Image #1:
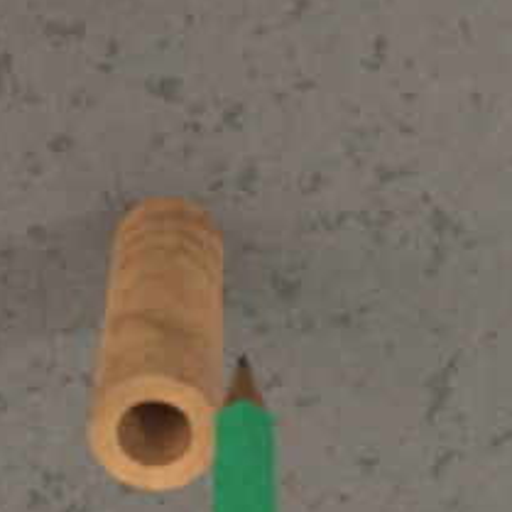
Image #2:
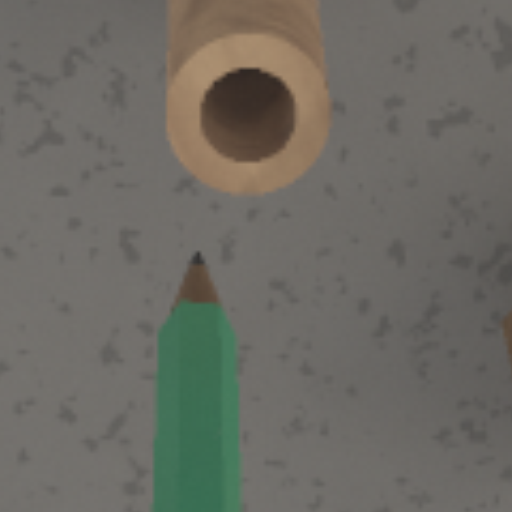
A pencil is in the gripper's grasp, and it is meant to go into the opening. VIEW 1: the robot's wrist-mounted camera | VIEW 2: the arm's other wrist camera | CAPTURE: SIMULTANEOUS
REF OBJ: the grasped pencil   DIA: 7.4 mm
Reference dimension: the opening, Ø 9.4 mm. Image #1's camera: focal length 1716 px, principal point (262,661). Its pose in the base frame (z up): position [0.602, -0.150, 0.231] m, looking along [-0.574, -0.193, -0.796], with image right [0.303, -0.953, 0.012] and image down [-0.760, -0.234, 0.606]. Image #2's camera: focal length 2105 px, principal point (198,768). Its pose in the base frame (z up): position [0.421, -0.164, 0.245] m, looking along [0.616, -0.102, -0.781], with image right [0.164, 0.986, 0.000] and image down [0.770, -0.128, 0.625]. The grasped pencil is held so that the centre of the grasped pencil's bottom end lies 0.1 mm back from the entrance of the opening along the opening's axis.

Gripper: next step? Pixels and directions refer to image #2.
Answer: Move the pencil 5.3 mm to the right and 14.1 mm toward the viewer. Then push it straight in.
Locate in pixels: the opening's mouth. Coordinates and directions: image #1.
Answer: (154,434)
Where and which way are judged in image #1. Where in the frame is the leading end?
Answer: (242,356)
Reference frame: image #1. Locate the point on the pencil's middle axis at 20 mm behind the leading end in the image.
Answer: (243,442)
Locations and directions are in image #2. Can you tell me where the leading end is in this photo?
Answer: (197,255)
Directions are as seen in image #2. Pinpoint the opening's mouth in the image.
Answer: (248,116)
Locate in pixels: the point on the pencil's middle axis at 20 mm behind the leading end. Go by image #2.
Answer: (197,348)
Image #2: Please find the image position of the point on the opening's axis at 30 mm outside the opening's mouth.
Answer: (254,251)
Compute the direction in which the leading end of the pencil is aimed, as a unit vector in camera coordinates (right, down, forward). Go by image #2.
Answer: [0.00, -0.62, 0.78]
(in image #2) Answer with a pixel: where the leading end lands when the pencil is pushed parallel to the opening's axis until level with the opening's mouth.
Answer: (197,254)
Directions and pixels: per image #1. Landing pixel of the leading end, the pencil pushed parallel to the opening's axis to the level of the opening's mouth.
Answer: (242,356)
